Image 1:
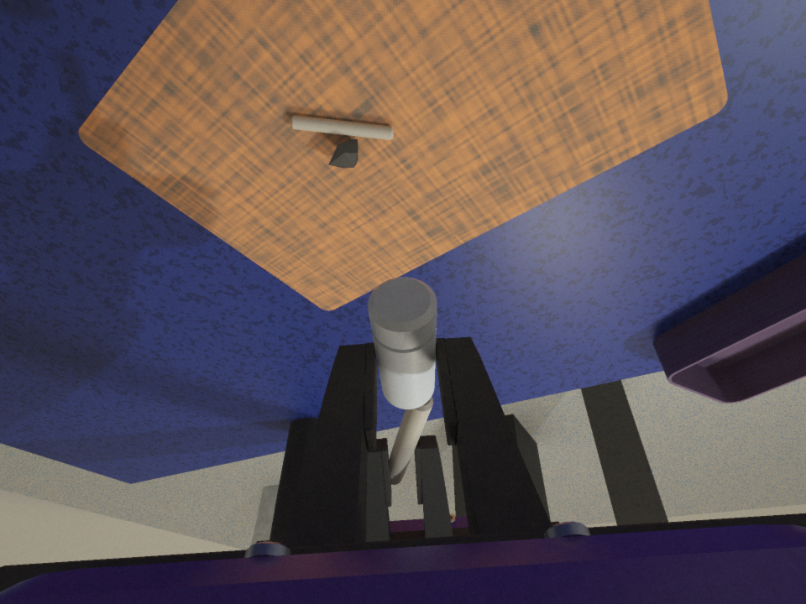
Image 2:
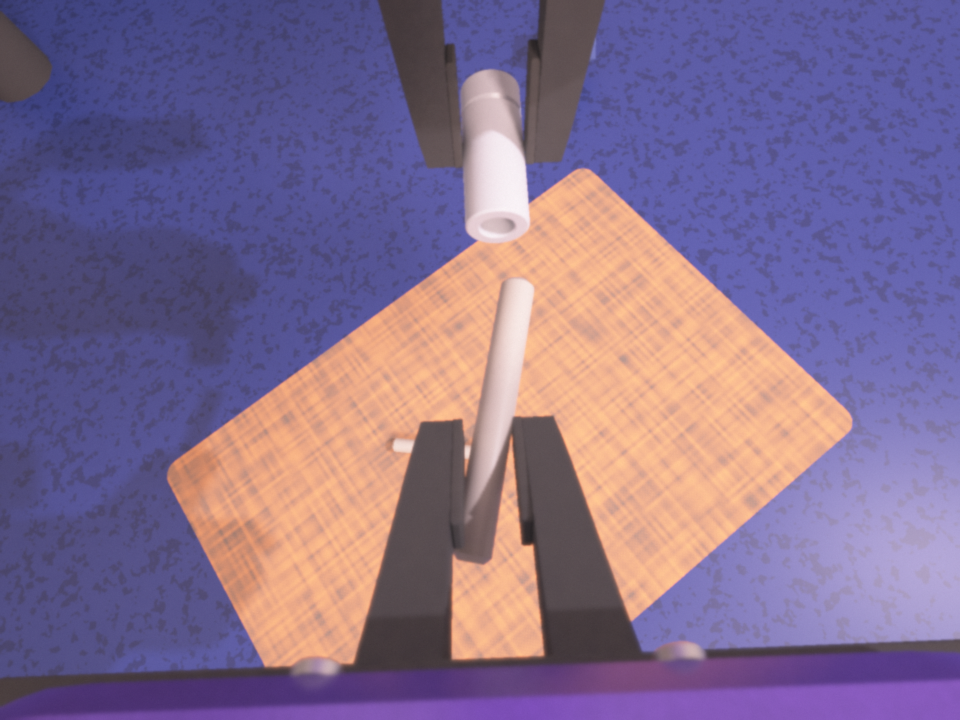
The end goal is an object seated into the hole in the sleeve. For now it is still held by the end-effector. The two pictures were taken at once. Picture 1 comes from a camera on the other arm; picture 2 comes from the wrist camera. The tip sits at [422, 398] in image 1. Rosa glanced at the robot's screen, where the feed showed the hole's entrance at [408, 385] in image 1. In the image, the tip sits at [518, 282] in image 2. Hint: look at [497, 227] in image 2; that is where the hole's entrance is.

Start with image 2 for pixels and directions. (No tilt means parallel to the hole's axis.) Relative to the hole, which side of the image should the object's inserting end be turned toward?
Left
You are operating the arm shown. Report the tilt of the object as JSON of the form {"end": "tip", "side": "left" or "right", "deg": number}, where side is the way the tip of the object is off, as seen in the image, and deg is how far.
{"end": "tip", "side": "right", "deg": 12}
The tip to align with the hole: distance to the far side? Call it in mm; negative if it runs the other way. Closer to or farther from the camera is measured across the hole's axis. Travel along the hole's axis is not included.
-2
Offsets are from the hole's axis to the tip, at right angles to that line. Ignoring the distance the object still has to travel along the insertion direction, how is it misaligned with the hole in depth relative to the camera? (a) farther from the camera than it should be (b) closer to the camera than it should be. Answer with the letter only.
a
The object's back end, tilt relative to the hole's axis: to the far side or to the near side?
near side
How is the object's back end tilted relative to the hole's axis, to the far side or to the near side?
near side
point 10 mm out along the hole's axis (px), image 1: [409, 402]
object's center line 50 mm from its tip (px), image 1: [395, 471]
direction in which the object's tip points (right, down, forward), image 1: [0.17, -0.69, -0.71]
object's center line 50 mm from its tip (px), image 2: [475, 533]
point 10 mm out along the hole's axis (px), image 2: [500, 271]
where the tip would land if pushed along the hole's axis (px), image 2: [514, 231]
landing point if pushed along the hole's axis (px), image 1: [421, 378]
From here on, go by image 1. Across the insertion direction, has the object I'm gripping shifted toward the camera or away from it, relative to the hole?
It has shifted away from the camera.
